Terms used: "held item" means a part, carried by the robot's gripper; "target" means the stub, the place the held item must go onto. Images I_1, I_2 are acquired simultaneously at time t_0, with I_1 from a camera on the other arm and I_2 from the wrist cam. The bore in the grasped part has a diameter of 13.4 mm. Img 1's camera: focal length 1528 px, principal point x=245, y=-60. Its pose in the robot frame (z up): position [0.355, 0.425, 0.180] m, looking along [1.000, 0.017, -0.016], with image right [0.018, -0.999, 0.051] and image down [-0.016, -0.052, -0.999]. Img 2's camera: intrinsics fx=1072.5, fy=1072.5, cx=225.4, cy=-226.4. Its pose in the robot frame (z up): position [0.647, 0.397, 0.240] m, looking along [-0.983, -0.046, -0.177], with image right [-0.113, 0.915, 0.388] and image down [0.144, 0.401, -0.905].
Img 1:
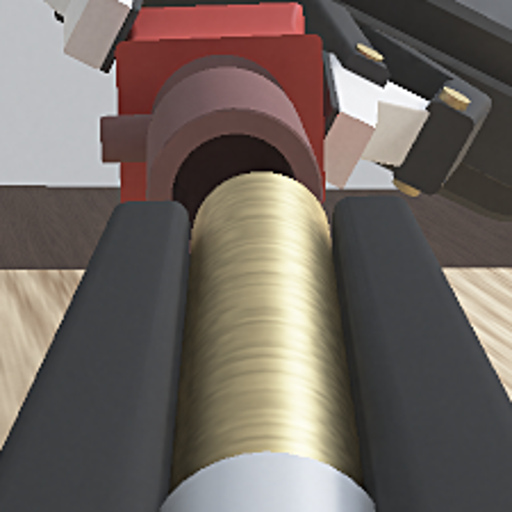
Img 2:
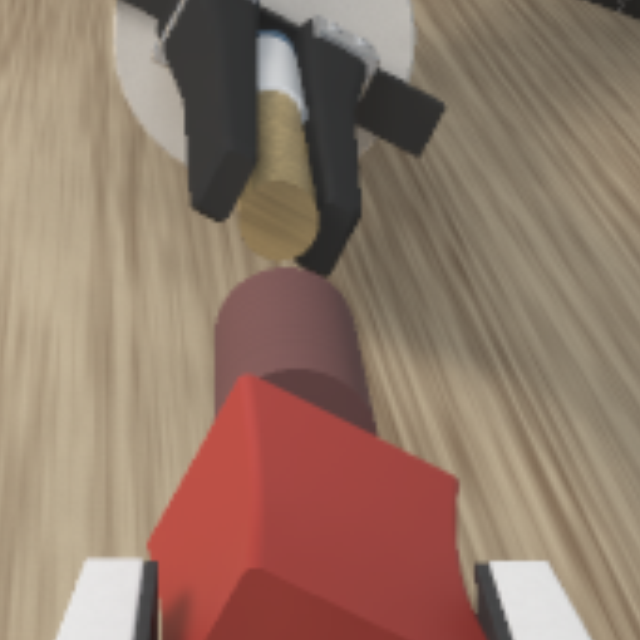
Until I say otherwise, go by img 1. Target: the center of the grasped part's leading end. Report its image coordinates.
x=235, y=195
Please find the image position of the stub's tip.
x=261, y=237
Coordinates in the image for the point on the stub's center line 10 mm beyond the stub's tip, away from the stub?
x=260, y=197
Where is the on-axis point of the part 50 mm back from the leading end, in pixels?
x=215, y=92
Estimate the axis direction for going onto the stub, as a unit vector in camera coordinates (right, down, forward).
[0.00, 0.19, -0.98]
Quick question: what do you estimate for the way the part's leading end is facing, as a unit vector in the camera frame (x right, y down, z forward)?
[0.06, 0.12, -0.99]
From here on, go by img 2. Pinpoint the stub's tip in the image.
x=278, y=220
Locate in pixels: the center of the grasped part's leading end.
x=284, y=333
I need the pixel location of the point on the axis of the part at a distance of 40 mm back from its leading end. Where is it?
x=309, y=585
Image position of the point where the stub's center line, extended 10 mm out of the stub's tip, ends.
x=280, y=248
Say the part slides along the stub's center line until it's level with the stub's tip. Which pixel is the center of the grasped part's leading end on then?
x=279, y=256
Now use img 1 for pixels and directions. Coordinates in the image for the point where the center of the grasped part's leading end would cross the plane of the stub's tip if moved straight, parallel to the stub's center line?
x=233, y=288
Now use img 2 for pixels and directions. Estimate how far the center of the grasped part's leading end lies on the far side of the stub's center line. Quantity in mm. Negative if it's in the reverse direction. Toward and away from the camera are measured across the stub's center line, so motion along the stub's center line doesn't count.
5
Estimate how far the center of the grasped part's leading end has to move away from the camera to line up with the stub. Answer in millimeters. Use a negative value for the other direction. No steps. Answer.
-5
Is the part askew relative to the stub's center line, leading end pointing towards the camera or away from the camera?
towards
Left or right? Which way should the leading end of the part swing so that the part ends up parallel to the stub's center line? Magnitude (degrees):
right, 1°
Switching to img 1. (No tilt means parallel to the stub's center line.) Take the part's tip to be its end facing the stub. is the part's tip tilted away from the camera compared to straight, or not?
no
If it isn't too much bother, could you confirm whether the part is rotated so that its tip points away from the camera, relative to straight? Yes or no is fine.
No
